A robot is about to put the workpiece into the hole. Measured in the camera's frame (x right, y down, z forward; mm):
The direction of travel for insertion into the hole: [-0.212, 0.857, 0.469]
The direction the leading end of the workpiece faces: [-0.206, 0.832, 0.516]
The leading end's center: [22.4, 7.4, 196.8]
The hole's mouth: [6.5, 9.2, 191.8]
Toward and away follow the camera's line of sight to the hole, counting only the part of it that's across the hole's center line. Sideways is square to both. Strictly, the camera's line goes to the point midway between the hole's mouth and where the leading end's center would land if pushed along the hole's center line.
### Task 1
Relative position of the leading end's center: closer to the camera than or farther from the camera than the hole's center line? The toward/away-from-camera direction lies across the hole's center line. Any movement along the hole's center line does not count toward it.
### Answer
farther

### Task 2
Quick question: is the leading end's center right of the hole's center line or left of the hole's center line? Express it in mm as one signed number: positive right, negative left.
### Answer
14

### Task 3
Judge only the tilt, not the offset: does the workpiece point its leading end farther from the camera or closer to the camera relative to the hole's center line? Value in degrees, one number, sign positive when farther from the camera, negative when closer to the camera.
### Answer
3
